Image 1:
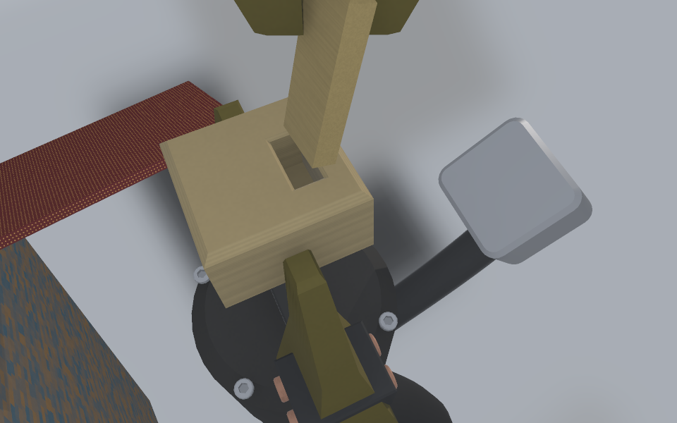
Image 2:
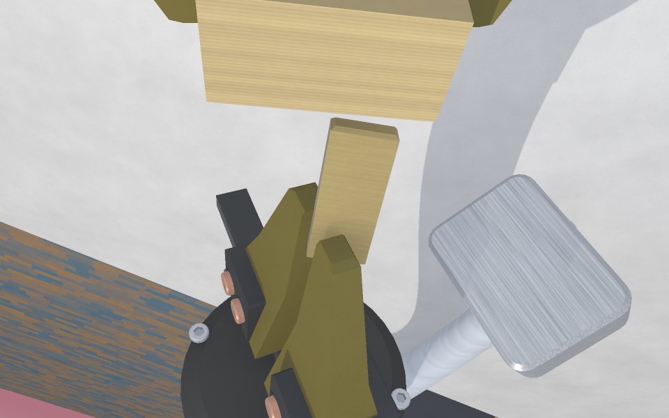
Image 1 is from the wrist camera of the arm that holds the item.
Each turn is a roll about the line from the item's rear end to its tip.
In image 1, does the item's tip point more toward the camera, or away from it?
away

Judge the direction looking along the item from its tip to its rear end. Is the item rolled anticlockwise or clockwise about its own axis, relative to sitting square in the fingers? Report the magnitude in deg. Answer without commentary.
27° clockwise
